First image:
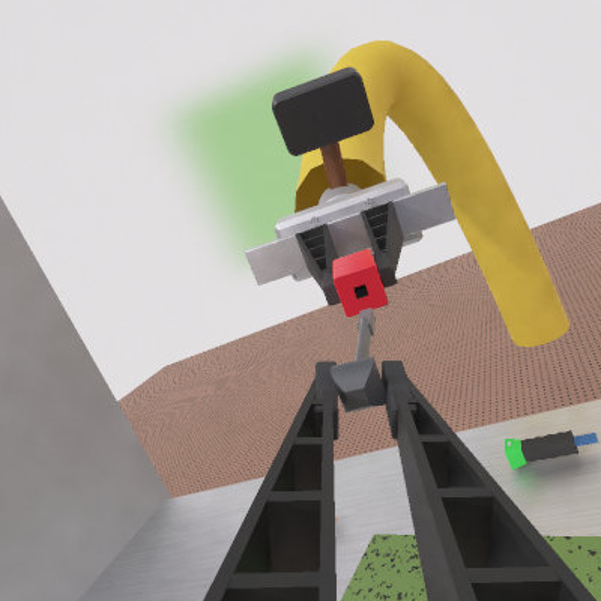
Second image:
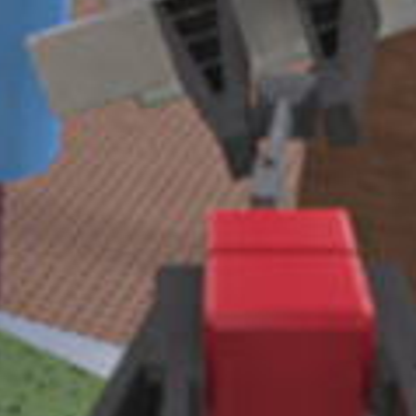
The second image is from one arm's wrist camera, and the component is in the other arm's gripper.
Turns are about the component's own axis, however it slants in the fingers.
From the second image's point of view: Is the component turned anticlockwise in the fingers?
No

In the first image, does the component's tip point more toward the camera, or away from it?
Away

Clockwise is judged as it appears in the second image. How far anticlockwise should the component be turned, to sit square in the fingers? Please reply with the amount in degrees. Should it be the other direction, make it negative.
17.8

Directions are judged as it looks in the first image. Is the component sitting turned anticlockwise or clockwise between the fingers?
Anticlockwise

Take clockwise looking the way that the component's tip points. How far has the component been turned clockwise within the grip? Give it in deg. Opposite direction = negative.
-17.8
